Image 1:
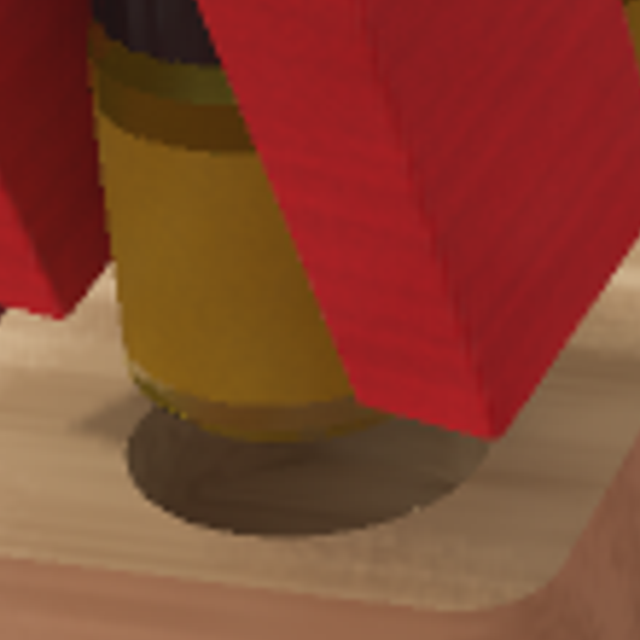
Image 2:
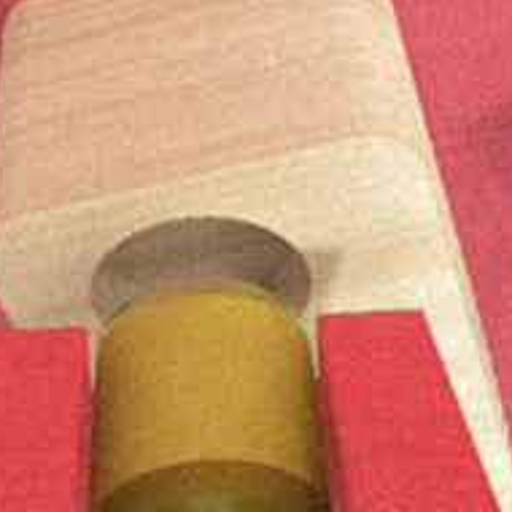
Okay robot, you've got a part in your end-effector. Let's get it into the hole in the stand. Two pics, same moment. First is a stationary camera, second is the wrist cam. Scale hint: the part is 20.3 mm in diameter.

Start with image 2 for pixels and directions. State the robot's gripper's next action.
It's lined up and straight, so slide it straight in.
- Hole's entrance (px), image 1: (309, 440)
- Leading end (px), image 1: (301, 371)
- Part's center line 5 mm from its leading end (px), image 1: (294, 297)
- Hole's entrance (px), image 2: (201, 291)
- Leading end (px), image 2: (202, 331)
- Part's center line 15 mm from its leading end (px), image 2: (208, 477)
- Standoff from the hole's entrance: 5 mm
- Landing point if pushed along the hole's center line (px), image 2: (201, 290)
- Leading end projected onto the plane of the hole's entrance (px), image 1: (308, 440)

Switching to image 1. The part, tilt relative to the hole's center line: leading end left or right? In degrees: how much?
0°
